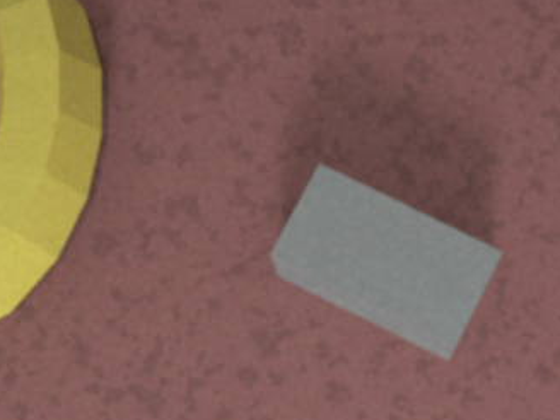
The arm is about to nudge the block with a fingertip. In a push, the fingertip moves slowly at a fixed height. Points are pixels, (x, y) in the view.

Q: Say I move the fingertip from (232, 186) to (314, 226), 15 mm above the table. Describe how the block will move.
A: It slides along with almost no turn.
